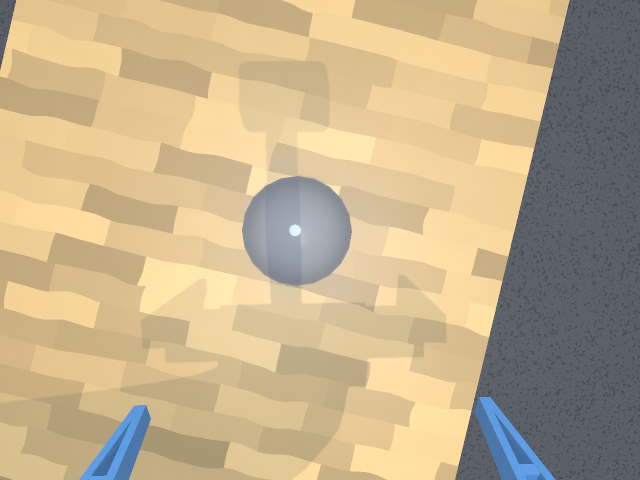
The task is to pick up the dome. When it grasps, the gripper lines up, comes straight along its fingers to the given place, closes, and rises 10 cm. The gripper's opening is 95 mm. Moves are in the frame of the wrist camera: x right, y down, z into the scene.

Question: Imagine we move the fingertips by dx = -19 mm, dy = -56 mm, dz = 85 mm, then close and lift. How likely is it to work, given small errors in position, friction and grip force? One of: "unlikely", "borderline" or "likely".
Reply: likely

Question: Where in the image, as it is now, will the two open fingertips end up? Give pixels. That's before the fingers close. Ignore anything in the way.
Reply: (185, 226) and (372, 223)

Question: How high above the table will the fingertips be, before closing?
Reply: 6 mm

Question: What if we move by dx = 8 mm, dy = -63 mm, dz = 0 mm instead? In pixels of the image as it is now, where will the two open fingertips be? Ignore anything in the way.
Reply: (175, 192) and (502, 188)

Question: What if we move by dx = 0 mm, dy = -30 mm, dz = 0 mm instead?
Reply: (148, 307) and (476, 301)

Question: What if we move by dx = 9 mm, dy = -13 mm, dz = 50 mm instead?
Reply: (223, 326) and (449, 322)
